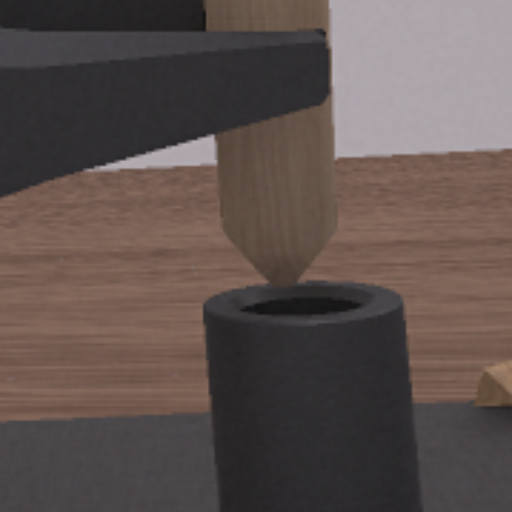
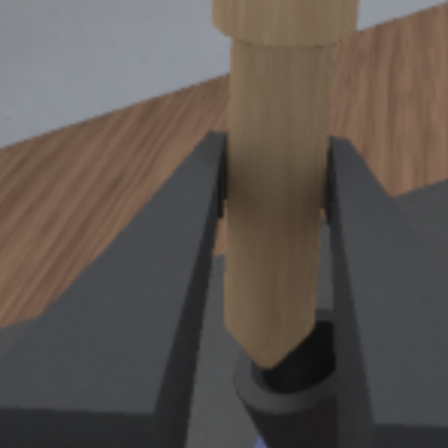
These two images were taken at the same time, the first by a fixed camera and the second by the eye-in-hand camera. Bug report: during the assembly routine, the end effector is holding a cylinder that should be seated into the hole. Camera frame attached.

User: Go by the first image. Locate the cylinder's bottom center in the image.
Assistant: (282, 278)

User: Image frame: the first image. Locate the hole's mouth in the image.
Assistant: (301, 299)

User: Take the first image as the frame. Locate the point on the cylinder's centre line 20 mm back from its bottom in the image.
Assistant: (276, 174)

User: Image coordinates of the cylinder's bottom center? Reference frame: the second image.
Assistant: (267, 358)

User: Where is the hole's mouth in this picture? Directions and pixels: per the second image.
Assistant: (301, 349)

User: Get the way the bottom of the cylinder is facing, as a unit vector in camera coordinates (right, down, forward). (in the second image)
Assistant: [-0.05, 0.94, 0.34]

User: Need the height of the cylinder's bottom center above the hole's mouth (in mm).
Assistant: 2.2

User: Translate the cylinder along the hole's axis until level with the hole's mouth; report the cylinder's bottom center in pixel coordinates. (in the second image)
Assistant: (271, 366)

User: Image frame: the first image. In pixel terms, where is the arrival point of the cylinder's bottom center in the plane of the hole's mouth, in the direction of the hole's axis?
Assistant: (283, 292)

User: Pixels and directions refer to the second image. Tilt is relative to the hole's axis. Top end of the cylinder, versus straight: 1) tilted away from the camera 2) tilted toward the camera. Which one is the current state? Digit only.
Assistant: 2

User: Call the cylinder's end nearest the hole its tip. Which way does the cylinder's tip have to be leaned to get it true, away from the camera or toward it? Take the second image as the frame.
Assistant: Toward

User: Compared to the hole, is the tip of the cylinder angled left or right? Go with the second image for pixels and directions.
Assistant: Left.

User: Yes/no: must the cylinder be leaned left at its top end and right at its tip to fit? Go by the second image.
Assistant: yes

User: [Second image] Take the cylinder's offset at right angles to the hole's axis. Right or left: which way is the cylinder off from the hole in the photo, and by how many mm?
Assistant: Left, 7.2 mm

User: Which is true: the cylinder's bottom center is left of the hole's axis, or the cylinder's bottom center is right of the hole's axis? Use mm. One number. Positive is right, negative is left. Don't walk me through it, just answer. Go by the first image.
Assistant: -2.7
